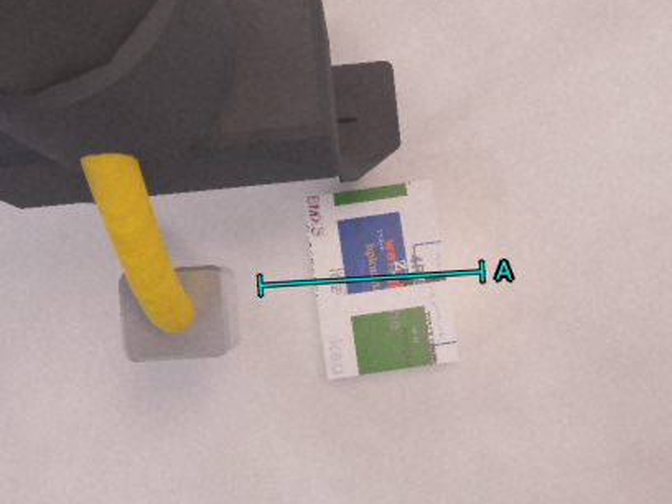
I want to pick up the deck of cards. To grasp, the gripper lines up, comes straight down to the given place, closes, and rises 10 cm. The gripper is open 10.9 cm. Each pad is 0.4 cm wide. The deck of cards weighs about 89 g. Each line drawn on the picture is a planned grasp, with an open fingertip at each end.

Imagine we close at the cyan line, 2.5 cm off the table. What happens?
The fingers miss it, and close on air.
